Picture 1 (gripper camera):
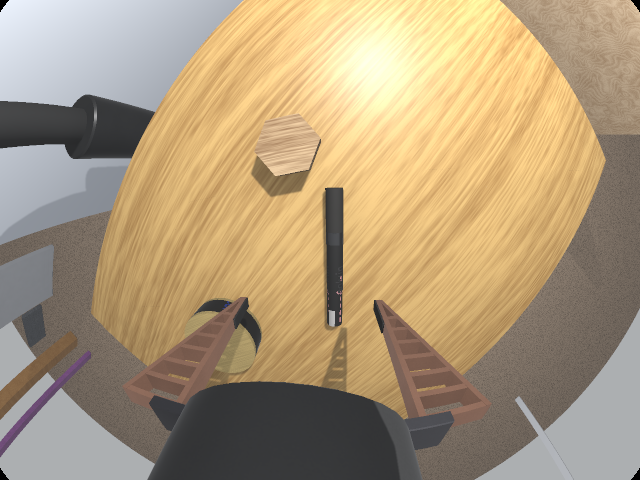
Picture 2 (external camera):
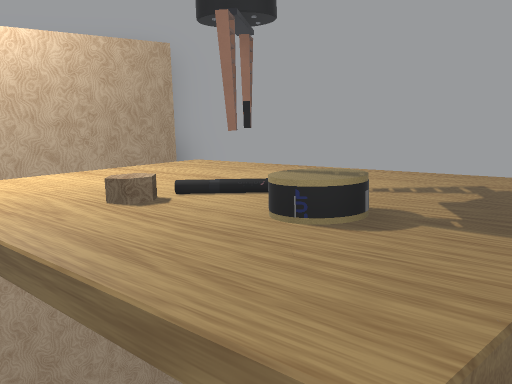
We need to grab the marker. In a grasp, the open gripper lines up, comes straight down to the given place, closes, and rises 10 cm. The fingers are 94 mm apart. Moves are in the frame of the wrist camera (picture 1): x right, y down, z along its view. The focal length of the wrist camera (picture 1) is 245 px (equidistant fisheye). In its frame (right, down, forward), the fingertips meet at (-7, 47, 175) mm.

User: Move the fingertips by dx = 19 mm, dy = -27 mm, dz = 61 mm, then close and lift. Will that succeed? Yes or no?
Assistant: Yes

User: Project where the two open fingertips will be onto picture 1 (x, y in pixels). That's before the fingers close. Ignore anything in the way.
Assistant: (284, 259) and (379, 260)

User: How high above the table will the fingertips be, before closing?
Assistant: 6 mm

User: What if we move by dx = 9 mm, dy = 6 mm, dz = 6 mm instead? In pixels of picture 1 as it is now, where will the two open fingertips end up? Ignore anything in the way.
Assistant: (261, 308) and (382, 309)
